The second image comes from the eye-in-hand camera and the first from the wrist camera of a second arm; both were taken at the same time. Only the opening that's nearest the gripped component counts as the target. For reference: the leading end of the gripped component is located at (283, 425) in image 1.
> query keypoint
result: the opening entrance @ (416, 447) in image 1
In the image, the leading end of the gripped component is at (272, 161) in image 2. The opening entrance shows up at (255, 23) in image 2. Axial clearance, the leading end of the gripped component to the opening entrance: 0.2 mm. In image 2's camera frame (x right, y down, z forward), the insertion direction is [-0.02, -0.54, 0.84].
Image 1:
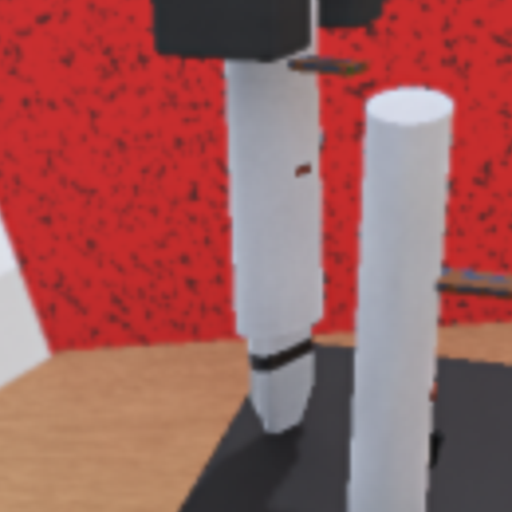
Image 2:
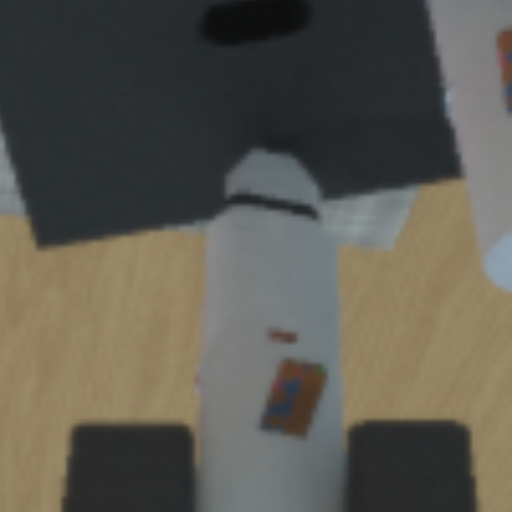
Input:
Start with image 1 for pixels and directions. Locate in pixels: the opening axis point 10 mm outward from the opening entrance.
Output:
(422, 356)

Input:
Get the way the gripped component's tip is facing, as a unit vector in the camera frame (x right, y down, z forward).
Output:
[0.01, 0.92, 0.39]

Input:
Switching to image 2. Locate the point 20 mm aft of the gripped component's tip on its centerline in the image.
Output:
(271, 310)

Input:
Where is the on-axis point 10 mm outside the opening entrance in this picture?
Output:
(258, 83)

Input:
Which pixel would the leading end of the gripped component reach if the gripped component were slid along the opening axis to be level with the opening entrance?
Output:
(272, 159)

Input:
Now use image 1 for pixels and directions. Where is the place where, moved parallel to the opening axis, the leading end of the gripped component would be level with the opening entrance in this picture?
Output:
(283, 427)

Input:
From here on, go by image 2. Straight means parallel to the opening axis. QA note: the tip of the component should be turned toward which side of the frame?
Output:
Left

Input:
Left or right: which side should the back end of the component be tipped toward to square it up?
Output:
Right

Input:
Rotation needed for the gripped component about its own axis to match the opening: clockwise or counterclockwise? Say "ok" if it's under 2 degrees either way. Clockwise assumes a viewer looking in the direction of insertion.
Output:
counterclockwise

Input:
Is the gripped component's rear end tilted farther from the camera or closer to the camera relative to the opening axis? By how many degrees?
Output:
3.7 degrees farther

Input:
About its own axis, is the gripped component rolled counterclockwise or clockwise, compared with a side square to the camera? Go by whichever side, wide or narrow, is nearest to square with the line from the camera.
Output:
clockwise

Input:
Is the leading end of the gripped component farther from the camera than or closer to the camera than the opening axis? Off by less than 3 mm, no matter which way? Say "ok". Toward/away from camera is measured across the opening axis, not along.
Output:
farther

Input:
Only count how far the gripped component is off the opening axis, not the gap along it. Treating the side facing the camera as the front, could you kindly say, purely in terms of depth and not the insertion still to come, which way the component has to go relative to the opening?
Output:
Toward the front

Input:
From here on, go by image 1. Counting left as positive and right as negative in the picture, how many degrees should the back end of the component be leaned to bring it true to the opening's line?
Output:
-2.9°
